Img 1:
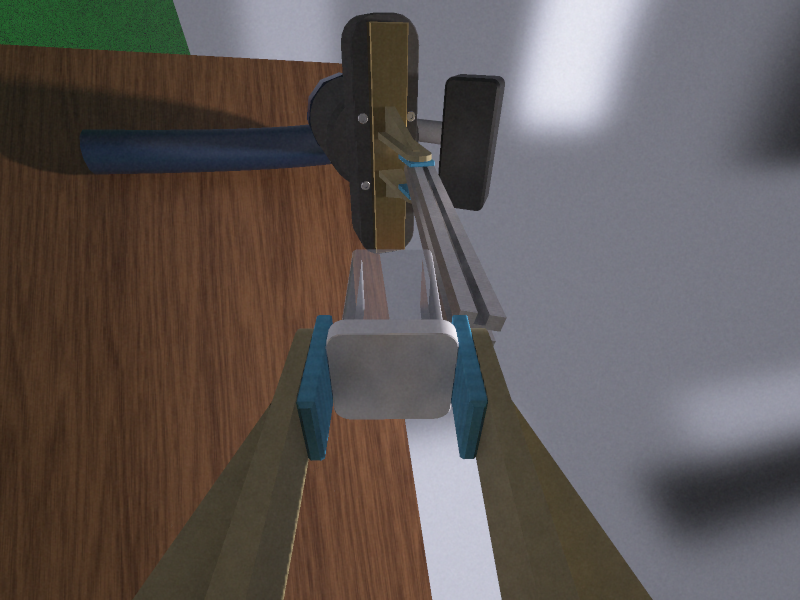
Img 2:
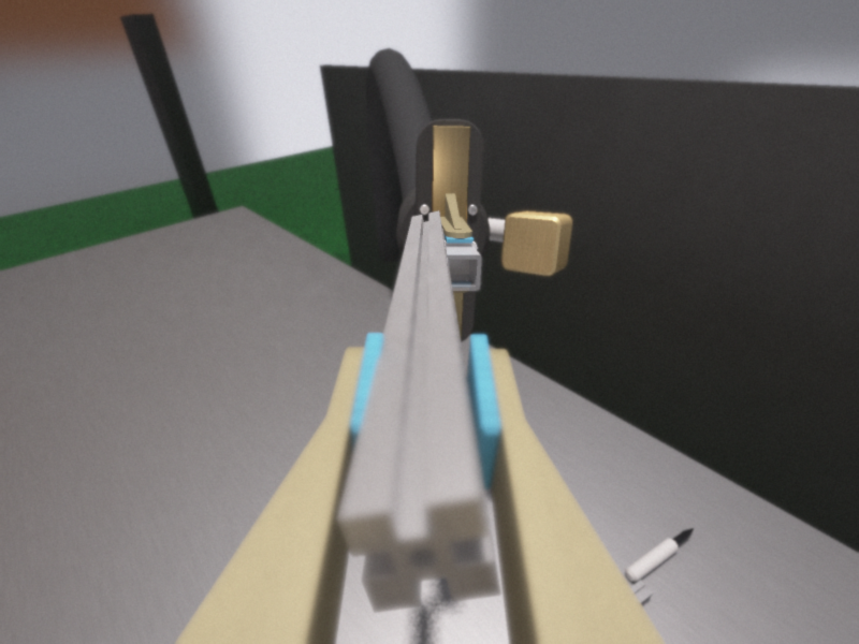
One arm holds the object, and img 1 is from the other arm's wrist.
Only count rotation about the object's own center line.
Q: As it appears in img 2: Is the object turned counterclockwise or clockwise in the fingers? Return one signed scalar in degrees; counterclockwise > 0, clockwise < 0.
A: 13
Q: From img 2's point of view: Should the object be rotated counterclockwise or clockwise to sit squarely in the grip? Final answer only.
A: clockwise
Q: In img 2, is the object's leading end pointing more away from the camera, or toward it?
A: away
